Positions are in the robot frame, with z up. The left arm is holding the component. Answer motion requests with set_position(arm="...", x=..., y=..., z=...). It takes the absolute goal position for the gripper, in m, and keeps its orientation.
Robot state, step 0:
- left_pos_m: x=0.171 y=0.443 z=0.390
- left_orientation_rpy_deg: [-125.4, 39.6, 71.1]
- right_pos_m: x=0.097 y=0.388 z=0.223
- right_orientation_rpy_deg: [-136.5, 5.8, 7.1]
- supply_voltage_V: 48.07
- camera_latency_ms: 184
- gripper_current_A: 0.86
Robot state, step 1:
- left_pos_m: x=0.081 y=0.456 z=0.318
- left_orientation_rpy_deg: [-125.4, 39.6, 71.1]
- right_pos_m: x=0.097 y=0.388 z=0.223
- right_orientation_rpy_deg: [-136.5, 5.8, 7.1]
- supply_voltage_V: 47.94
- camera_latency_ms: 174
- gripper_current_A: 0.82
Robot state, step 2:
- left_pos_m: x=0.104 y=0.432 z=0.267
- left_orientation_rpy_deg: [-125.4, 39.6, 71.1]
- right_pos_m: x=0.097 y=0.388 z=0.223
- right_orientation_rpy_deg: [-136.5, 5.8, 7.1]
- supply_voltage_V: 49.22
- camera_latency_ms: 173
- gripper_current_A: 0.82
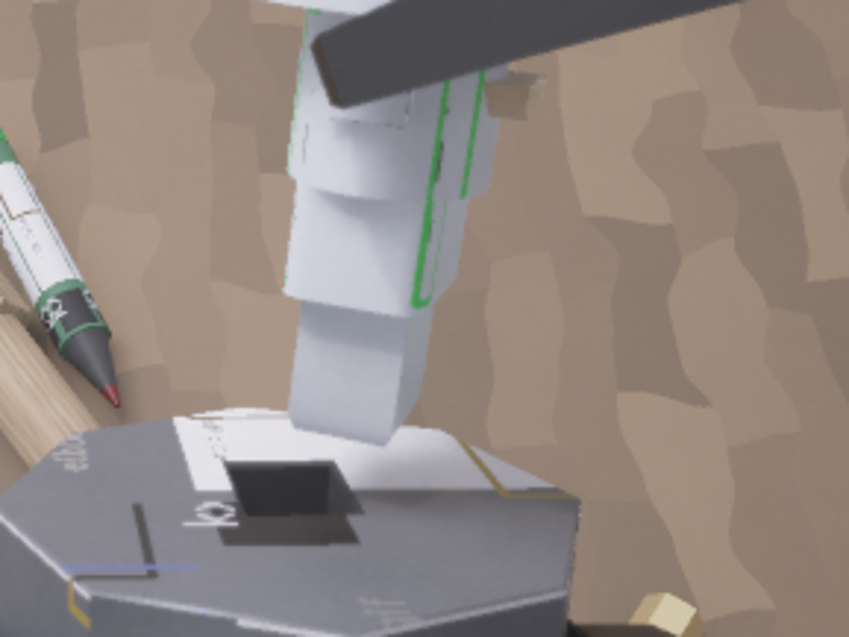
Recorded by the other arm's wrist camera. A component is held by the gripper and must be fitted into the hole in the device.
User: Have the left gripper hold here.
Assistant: set_position(arm="left", x=0.104, y=0.432, z=0.267)

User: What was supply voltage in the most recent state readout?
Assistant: 49.22 V
